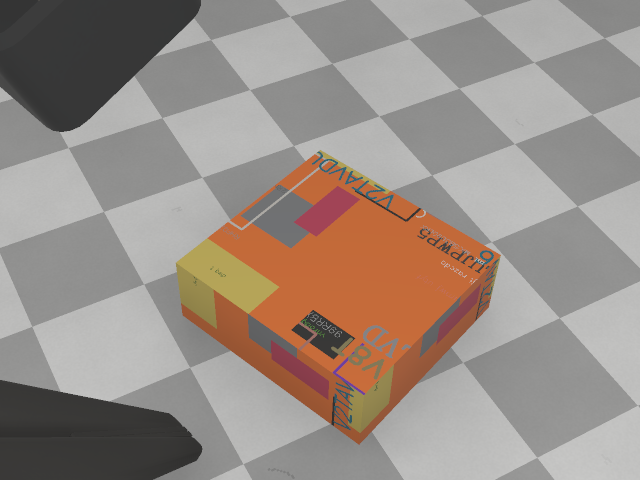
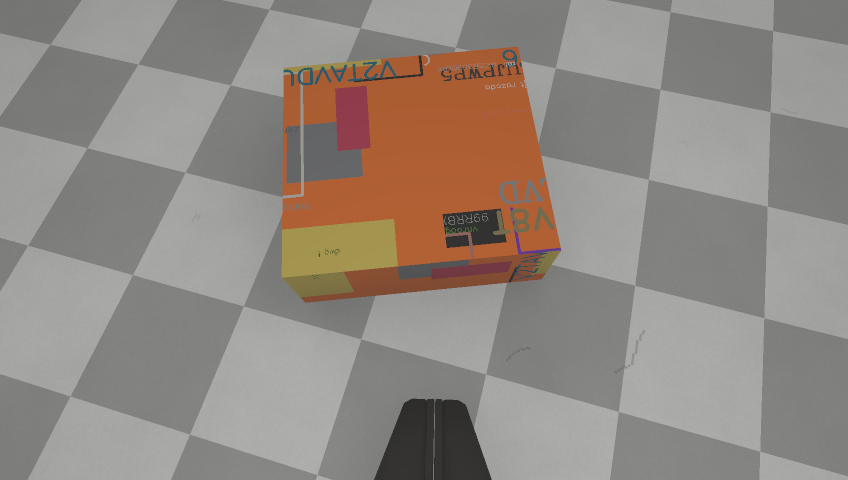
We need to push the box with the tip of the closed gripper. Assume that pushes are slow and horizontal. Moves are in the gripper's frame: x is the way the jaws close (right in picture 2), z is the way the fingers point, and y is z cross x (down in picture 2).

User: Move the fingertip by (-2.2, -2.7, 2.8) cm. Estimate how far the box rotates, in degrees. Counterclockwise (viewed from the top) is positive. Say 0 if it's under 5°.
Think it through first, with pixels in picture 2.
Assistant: The push goes from (434, 404) to (361, 260).
In picture 2, it goes mostly up.
The center of mass is at (412, 173). Projected to the push's height, it's at (413, 182).
The push's line passes left of the center of mass.
Pushing up, left of the center of mass, turns it clockwise.
Answer: -11
